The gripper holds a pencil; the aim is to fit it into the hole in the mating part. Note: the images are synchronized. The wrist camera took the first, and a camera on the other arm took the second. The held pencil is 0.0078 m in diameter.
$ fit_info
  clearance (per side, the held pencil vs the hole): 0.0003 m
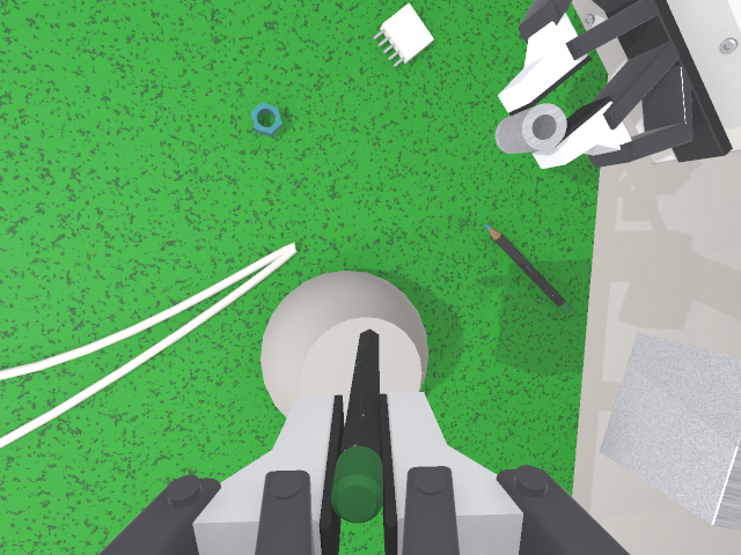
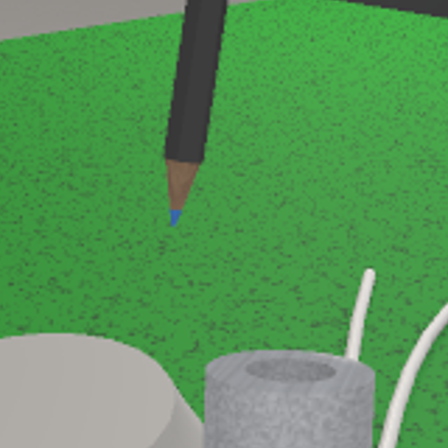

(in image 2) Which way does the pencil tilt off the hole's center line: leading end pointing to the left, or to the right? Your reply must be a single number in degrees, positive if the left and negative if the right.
6.4
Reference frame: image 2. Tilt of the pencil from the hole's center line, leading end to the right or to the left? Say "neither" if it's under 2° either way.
Left
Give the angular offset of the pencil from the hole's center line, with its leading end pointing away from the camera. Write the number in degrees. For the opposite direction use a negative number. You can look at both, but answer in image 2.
4.2
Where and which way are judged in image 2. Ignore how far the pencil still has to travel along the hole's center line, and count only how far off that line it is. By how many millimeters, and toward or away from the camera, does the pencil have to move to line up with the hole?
94.7 mm toward the camera.
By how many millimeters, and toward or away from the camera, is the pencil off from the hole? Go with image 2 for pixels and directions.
94.7 mm away from the camera.
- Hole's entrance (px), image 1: (544, 127)
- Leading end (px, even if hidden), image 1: (370, 330)
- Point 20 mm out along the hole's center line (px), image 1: (573, 120)
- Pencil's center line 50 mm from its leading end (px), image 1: (366, 380)
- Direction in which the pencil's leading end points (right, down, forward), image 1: [0.02, -0.11, 0.99]
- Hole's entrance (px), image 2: (290, 369)
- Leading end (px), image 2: (173, 225)
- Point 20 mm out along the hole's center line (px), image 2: (300, 151)
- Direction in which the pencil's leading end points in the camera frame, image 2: [-0.16, 0.98, 0.11]
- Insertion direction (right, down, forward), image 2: [-0.05, 1.00, 0.05]
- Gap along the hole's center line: 0.25 cm
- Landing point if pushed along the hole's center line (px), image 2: (172, 238)
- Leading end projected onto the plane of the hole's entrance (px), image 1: (370, 327)
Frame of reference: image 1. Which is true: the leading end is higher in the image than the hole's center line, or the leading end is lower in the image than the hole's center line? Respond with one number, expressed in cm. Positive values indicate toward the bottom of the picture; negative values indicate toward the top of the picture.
7.44
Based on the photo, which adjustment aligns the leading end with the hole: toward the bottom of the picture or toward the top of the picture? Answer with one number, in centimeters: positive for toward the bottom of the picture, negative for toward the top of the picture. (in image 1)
-7.44
